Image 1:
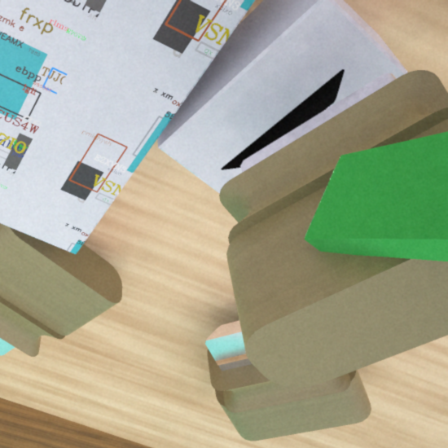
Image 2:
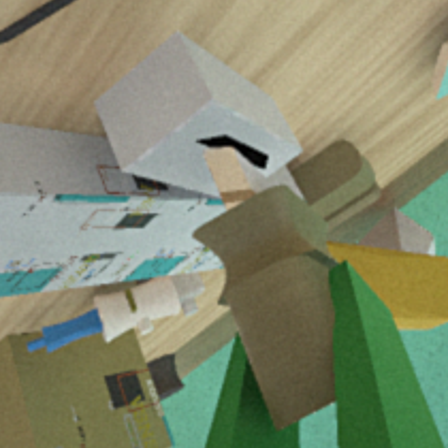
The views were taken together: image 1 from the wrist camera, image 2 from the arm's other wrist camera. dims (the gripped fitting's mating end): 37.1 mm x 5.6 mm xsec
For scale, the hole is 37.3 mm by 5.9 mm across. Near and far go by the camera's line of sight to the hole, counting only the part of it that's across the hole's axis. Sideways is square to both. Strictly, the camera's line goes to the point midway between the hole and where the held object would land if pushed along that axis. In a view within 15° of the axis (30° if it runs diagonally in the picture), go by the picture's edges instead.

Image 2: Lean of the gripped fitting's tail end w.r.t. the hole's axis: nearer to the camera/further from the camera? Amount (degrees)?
nearer, 1 degree

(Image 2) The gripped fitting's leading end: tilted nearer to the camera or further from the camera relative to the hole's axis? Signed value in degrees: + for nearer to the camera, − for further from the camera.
-1

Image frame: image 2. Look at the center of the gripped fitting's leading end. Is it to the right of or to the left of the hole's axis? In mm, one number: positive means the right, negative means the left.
-2.1

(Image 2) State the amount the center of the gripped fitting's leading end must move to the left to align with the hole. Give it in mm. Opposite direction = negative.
-2.1

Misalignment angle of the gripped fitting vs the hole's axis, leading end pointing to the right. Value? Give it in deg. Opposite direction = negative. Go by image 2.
3

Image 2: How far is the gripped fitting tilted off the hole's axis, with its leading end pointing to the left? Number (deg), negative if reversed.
-3

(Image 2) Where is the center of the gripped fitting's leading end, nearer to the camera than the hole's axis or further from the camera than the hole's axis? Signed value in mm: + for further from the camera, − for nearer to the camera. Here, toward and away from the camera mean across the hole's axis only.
-6.3

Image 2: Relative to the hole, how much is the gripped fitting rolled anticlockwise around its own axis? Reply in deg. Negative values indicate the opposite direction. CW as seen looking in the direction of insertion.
-10
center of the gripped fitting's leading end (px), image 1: (315, 127)
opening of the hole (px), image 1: (284, 128)
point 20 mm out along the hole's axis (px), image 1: (302, 174)
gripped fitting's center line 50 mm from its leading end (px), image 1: (386, 264)
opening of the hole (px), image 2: (241, 151)
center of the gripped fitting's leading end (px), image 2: (241, 168)
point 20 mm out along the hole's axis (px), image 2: (272, 210)
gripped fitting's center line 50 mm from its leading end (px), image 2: (323, 350)
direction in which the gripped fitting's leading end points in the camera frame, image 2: [-0.41, -0.81, 0.41]
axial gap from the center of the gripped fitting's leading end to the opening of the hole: 7.6 mm
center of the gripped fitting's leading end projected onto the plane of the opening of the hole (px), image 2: (229, 145)
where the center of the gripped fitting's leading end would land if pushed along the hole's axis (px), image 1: (308, 111)

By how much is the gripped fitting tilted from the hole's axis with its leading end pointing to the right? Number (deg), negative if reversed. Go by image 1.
-1
